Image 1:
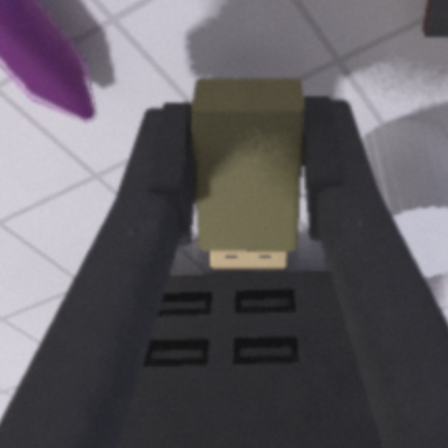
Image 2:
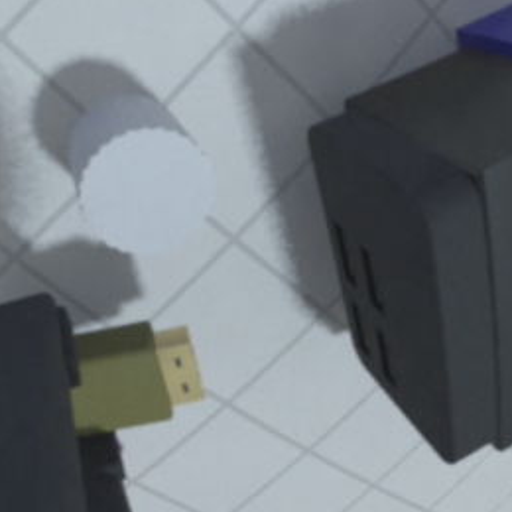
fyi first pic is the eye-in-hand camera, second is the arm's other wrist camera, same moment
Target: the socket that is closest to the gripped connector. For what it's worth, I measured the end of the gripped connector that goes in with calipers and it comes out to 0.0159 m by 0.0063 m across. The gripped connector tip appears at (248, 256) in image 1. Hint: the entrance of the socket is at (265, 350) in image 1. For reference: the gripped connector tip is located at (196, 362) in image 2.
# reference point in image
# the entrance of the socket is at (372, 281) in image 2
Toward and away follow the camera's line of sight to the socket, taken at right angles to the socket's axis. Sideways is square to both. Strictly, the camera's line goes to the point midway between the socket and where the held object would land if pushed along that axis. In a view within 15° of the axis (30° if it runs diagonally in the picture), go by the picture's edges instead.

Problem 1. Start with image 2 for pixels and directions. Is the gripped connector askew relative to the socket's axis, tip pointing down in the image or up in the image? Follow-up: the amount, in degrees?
down, 7 degrees
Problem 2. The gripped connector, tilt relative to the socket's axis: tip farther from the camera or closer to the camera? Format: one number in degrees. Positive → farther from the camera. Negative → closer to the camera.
-4
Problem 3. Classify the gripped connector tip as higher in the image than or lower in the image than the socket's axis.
lower
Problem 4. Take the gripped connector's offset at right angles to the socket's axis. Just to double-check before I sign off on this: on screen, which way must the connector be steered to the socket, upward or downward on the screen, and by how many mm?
Upward, 1.5 mm
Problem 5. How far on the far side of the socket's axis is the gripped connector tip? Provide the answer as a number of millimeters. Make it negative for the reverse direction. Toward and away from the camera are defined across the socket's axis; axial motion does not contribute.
+1.2
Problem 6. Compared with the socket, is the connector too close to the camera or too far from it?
Too far
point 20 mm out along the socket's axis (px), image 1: (261, 305)
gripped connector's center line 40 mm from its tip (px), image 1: (248, 99)
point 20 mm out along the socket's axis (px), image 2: (284, 320)
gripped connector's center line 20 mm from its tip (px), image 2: (98, 382)
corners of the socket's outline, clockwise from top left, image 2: (359, 243), (374, 257), (385, 318), (370, 303)
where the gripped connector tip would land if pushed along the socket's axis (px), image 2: (373, 288)
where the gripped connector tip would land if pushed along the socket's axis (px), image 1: (257, 350)
